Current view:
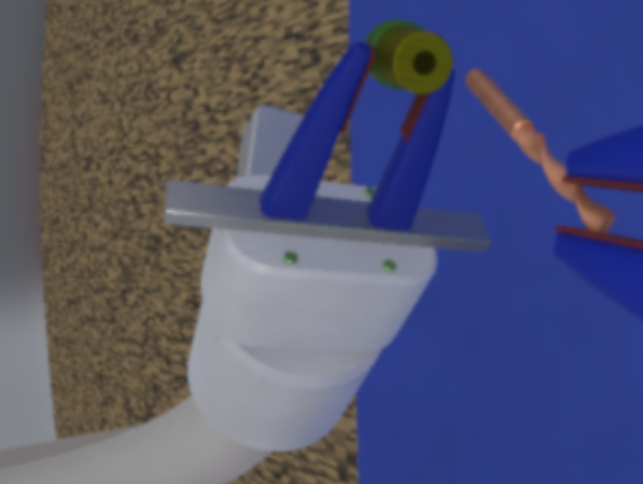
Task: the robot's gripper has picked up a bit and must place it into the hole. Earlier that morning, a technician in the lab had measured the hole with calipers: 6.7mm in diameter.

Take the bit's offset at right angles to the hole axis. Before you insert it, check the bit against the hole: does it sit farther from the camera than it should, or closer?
Farther
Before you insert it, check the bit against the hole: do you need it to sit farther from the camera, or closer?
Closer
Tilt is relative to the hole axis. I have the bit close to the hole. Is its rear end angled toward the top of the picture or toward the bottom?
Bottom
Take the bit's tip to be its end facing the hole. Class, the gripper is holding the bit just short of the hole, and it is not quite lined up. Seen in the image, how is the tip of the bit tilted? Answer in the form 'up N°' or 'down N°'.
up 15.1°
